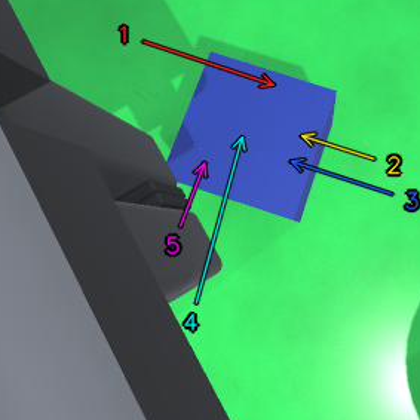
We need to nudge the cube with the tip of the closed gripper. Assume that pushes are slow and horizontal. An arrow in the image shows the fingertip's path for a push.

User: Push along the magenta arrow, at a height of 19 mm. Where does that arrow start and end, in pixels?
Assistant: From [180, 226] to [204, 163]

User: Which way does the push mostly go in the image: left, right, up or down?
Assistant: up

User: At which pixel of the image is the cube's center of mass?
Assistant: [259, 146]

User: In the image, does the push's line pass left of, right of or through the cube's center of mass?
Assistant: Left of it

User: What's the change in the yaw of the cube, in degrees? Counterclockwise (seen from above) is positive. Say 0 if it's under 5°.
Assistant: -25
